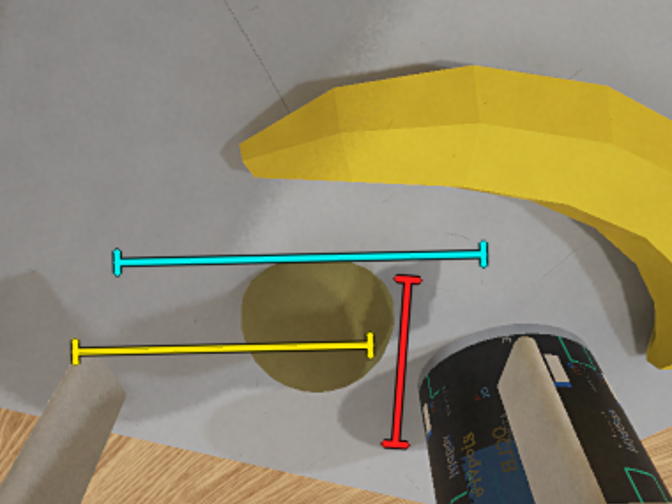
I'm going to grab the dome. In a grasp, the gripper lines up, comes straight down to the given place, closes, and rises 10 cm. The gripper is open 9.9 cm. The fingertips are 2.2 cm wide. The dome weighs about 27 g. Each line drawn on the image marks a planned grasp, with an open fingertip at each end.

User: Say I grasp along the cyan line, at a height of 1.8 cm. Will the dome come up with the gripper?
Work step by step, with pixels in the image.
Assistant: Open fingertips: (117, 262) and (483, 254)
Way in: clear.
Between the pads: nothing. They close 1.0 cm to the side of it.
Answer: No
